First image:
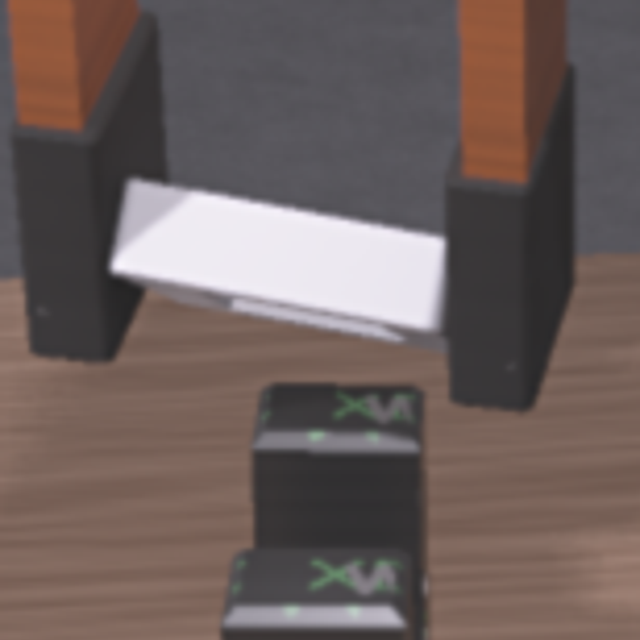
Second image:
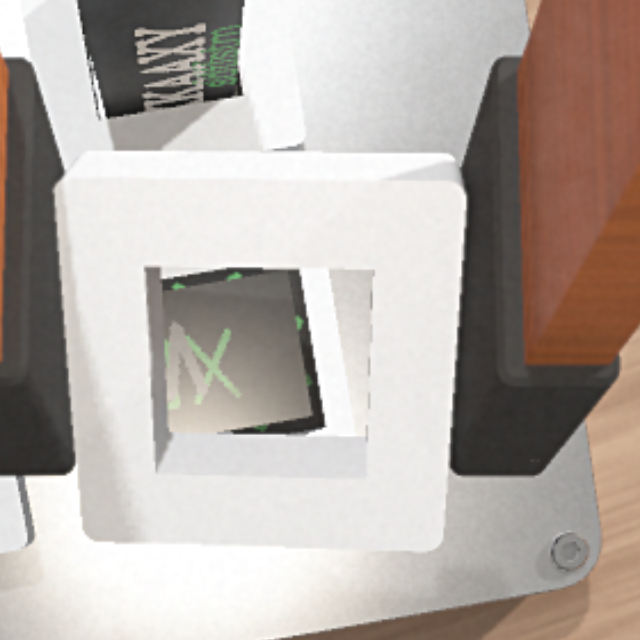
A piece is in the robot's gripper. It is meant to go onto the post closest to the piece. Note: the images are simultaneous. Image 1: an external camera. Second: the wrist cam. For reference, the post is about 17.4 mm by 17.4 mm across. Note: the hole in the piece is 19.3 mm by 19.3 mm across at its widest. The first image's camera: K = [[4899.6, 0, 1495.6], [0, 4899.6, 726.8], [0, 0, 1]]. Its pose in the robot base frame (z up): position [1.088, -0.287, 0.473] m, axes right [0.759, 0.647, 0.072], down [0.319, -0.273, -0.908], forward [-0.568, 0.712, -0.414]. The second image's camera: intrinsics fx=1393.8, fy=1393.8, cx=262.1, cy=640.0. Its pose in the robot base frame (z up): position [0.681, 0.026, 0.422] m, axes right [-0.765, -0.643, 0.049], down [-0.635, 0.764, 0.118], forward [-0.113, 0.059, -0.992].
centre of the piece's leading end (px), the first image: (303, 317)
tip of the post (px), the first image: (339, 408)
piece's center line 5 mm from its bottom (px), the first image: (312, 270)
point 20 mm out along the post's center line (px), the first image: (334, 230)
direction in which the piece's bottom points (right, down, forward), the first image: [-0.18, 0.98, -0.02]
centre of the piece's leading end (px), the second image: (266, 338)
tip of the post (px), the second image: (228, 355)
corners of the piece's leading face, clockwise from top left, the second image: (72, 149), (461, 152), (438, 506), (99, 498)
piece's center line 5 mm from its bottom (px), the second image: (262, 358)
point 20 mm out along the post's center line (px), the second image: (234, 336)
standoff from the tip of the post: 10 mm
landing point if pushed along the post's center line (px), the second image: (261, 348)
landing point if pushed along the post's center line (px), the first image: (306, 408)

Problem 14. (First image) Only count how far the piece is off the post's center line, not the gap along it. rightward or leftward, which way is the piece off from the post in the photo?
leftward

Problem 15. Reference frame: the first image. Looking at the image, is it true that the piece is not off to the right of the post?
Yes

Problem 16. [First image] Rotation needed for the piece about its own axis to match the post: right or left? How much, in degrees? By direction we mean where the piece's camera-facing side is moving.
10° right

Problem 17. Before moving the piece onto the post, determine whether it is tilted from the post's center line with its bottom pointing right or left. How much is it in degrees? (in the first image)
12° left

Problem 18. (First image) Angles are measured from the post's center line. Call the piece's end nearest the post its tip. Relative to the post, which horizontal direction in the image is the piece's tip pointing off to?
Left

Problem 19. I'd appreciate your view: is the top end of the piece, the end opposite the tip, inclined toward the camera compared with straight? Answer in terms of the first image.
No

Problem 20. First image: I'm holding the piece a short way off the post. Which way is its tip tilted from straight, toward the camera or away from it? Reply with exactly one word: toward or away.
toward
